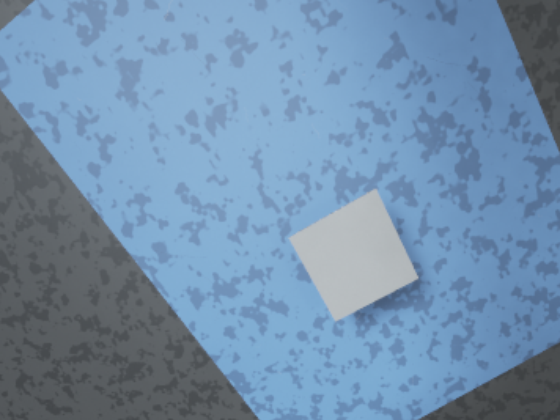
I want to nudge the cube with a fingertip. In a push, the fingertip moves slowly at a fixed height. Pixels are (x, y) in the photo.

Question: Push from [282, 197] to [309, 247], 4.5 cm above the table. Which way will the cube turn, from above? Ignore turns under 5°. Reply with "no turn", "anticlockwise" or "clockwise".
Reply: anticlockwise
